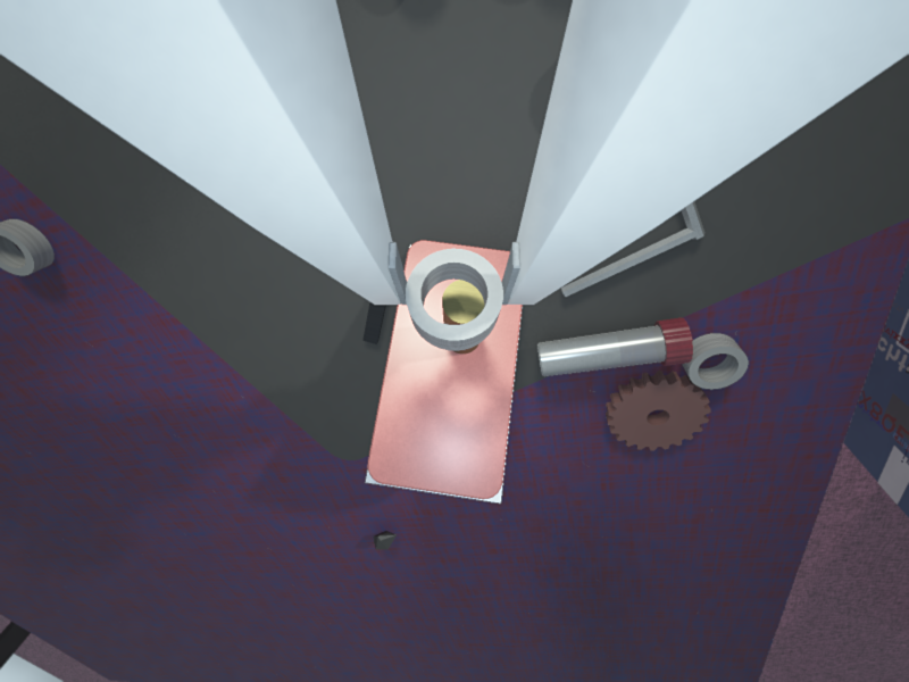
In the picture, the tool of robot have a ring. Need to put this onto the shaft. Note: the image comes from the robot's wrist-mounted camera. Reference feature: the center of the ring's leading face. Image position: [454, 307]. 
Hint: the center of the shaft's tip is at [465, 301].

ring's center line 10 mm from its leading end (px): [454, 296]

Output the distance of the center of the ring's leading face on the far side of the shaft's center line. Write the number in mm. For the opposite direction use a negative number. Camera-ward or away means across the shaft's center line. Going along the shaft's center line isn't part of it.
-7.2

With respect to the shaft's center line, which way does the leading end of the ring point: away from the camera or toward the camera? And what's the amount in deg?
0 deg
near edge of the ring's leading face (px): [452, 350]
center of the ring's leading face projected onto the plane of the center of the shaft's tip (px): [454, 320]
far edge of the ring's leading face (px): [456, 266]
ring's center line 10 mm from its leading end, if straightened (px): [454, 296]
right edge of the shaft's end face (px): [489, 301]
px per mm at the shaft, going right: 2.9
